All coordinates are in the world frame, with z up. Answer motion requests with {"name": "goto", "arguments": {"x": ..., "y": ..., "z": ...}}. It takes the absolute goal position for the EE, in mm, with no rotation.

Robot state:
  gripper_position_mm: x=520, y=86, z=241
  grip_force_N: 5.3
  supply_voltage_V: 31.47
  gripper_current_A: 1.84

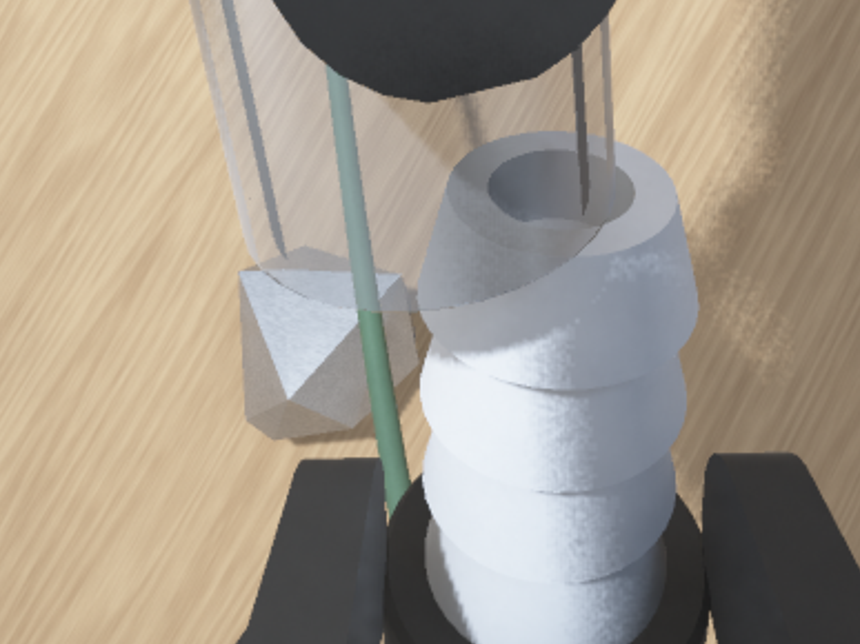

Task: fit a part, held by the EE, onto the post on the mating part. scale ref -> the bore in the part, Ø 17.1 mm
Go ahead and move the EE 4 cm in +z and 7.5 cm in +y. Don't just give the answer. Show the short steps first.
Now at x=520, y=86, z=241
Move by x=0, y=75, z=40
x: 520 + 0 = 520
y: 86 + 75 = 161
z: 241 + 40 = 281
Answer: {"name": "goto", "arguments": {"x": 520, "y": 161, "z": 281}}
